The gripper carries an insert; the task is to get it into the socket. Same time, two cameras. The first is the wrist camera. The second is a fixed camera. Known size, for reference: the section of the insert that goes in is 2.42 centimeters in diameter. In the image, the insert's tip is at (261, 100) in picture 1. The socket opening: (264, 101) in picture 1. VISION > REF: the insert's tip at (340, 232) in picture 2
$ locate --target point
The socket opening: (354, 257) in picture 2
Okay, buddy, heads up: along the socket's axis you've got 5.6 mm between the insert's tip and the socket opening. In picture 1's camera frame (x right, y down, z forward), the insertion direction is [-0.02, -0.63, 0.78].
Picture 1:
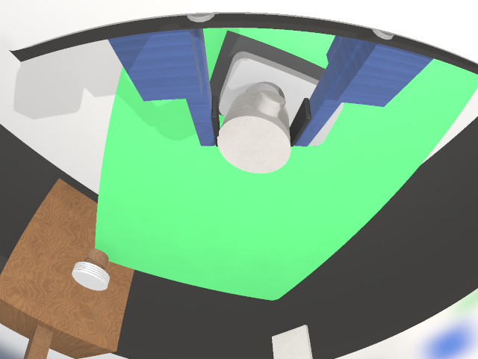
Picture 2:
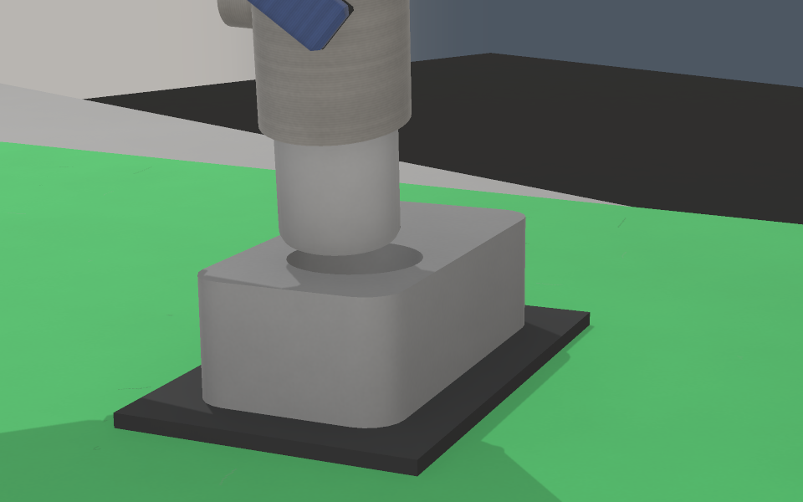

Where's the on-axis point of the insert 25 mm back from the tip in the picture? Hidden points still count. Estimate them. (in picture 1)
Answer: (259, 116)

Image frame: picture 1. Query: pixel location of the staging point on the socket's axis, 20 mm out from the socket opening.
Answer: (268, 113)

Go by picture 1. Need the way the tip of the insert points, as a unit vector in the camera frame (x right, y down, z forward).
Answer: [0.14, -0.62, 0.77]

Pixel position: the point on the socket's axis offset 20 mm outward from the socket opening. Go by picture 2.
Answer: (353, 159)

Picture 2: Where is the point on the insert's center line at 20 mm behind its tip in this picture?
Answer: (336, 137)

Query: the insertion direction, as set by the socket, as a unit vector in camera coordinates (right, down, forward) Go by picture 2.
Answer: [0.01, 0.97, 0.24]

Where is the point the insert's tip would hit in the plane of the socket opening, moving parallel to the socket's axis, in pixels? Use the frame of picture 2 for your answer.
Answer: (340, 260)

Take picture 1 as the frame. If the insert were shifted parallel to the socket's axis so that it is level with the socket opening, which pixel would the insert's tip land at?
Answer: (261, 97)

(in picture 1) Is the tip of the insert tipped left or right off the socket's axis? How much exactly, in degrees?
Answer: 9.1 degrees right

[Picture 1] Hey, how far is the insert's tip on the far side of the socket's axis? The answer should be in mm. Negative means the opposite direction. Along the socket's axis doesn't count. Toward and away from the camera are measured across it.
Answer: -3

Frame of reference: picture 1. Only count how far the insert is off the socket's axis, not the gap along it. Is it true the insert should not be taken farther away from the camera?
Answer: No
